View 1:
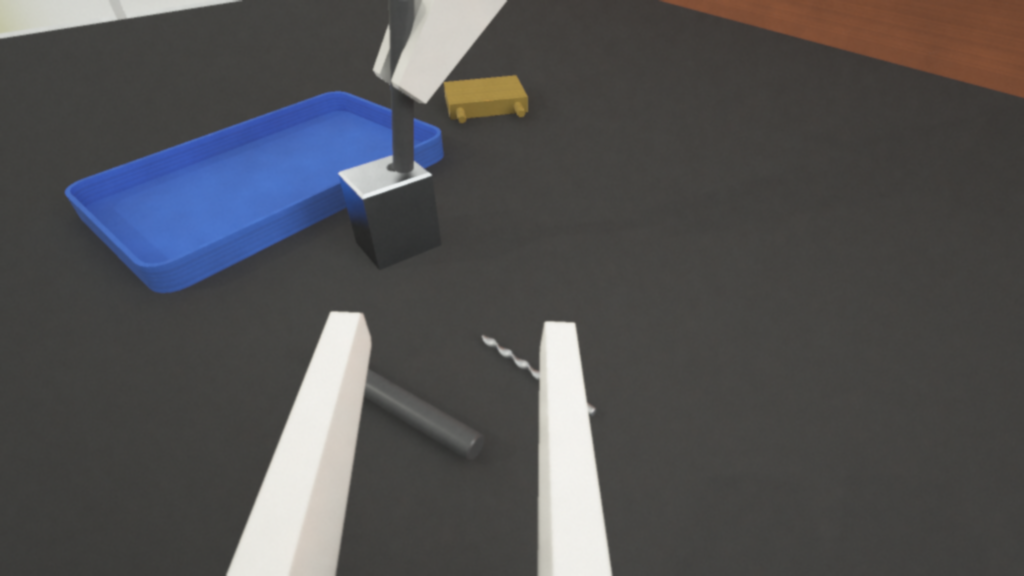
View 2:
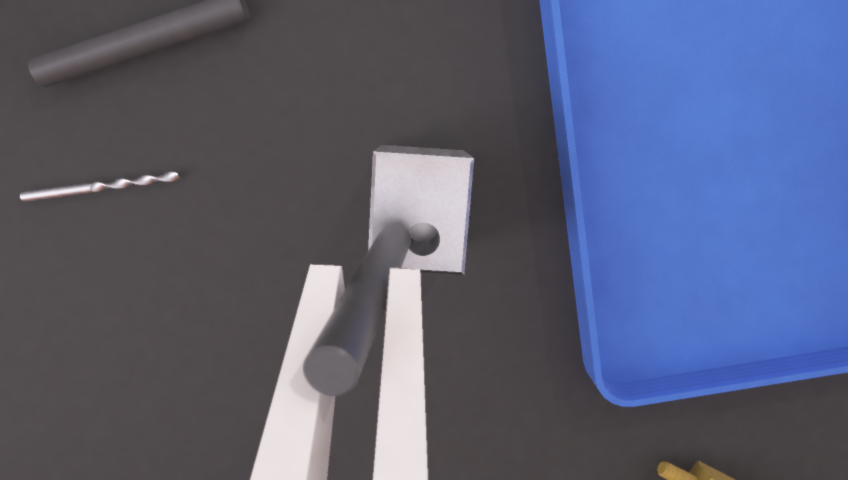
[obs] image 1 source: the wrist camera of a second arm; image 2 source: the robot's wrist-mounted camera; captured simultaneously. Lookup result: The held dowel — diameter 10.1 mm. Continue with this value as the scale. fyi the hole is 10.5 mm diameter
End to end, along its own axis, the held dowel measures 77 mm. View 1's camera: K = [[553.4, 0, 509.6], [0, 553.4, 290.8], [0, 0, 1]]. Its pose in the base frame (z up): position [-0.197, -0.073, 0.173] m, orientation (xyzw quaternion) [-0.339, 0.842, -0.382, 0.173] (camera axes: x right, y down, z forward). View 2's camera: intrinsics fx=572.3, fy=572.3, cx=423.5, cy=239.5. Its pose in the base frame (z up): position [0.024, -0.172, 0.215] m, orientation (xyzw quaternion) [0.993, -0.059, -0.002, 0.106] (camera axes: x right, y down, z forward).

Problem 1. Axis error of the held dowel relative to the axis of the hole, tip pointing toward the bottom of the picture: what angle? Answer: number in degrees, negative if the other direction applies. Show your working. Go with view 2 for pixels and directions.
Tip at [394, 238]
50 mm back along its center line: [361, 308]
If it were straight, that would be at [385, 286]
The difference has a component of 22.7 px toward the bottom of the picture
At about 4.38 px/mm, that's 22.7 / 4.38 = 5.2 mm
Its back end leans asin(5.2 / 50) = 6° that way, so its tip points toward the top of the picture
So: -6
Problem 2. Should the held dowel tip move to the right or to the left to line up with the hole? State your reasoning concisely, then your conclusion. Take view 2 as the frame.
Tip at [394, 238], hole at [423, 239]
Gap along the axis ≈ 2.3 mm
Pushed straight in, it lands at [395, 236]
Its miss has a component of 27.8 px to the left
Scale that way ≈ 3.26 px/mm
Offset = 27.8 / 3.26 = 8.5 mm
So: Right
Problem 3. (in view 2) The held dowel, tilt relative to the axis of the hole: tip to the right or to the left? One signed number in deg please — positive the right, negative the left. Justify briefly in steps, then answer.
Tip at [394, 238]
50 mm back along its center line: [361, 308]
If it were straight, that would be at [385, 286]
The difference has a component of 24.9 px to the left
At about 4.58 px/mm, that's 24.9 / 4.58 = 5.4 mm
Its back end leans asin(5.4 / 50) = 6° that way, so its tip points to the right
So: +6
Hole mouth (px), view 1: [396, 166]
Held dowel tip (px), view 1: [403, 169]
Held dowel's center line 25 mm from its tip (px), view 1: [402, 120]
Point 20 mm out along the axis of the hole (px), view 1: [389, 128]
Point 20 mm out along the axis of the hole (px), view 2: [423, 254]
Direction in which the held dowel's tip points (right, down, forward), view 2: [0.10, -0.31, 0.95]
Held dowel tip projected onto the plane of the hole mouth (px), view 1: [404, 173]
